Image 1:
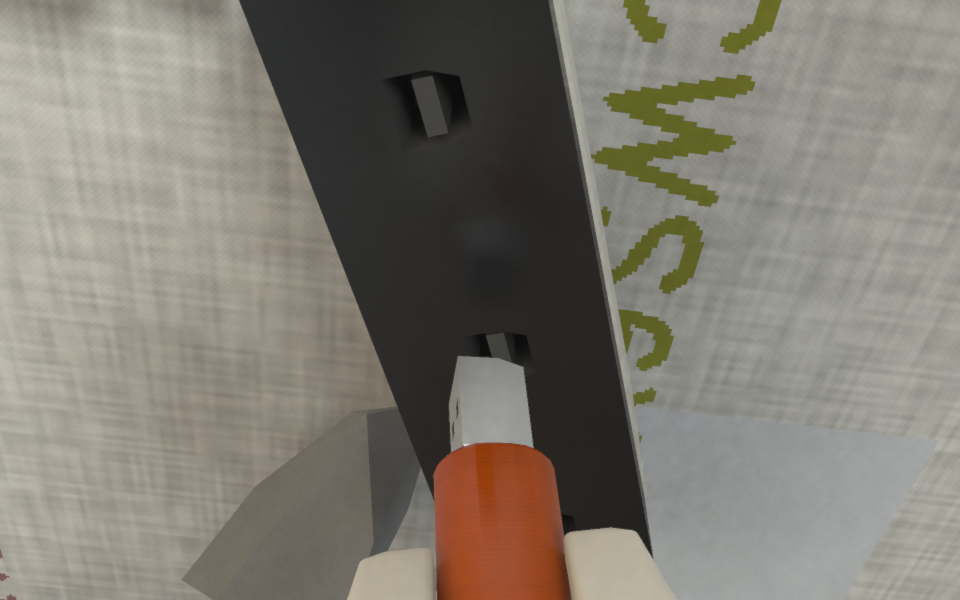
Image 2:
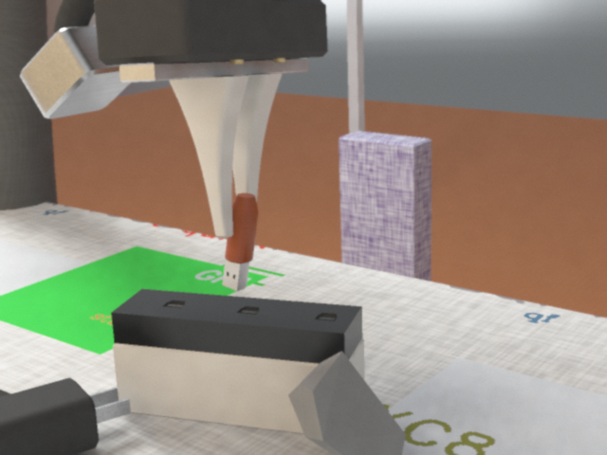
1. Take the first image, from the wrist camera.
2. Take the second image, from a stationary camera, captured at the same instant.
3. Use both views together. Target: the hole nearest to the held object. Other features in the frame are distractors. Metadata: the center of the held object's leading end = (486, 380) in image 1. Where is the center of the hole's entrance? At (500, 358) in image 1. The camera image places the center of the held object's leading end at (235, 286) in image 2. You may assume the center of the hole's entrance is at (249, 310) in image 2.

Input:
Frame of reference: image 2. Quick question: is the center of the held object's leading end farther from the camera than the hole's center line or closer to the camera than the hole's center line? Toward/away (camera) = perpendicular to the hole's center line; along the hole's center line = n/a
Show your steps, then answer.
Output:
Image 2: tip at (235, 286), hole at (249, 310)
Image 1: tip at (486, 380), hole at (500, 358)
Let g be the gap along the axis, d the offset away from image 2's camera, and s the offset to the right in image 2
s ≈ -5.0 mm
In image 2 it looks 9.9 mm out along the axis: 0.93 g + 0.37 d = 9.9
In image 1 it looks -1.5 mm across the axis (right is positive): 0.81 d + 0.58 s = -1.5
Solving: g = 10.0 mm, d = 1.7 mm
=> Farther
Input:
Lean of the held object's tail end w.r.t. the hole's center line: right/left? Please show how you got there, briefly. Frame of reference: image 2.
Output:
Tip at (235, 286)
30 mm back along its center line: (243, 217)
If it were straight, that would be at (231, 216)
The difference has a component of 12.2 px right
At about 2.49 px/mm, that's 12.2 / 2.49 = 4.9 mm
Its tail end leans asin(4.9 / 30) = 9° that way, so its tip points left
=> Right
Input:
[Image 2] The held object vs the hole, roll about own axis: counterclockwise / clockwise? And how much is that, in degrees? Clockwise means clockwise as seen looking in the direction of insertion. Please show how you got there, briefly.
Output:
Across its tip, its midline runs from (228, 283) to (242, 289)
Matched to the hole, that would run from (226, 284) to (244, 288)
So it's rolled about 21° clockwise
=> 21° clockwise
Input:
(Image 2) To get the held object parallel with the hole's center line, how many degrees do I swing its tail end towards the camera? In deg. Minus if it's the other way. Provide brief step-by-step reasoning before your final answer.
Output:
Tip at (235, 286)
30 mm back along its center line: (243, 217)
If it were straight, that would be at (231, 216)
The difference has a component of 0.0 px farther from the camera
At about 0.69 px/mm, that's 0.0 / 0.69 = 0.0 mm
Its tail end leans asin(0.0 / 30) = 0° that way
=> 0
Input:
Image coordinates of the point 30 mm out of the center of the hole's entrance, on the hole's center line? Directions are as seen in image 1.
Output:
(494, 561)
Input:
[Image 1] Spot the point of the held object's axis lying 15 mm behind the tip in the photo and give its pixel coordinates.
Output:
(495, 496)
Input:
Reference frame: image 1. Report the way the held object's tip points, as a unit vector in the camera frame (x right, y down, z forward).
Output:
[-0.06, -0.70, 0.72]
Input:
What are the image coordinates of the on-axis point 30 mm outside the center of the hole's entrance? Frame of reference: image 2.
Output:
(245, 240)
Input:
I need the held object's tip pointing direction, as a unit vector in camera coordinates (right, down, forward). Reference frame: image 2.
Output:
[-0.13, 0.95, 0.27]
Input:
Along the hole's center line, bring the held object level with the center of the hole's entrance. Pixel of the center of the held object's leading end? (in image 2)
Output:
(236, 309)
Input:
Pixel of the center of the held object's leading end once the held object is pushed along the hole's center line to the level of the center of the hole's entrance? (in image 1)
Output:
(488, 325)
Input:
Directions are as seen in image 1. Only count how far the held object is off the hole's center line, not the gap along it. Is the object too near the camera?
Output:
Yes
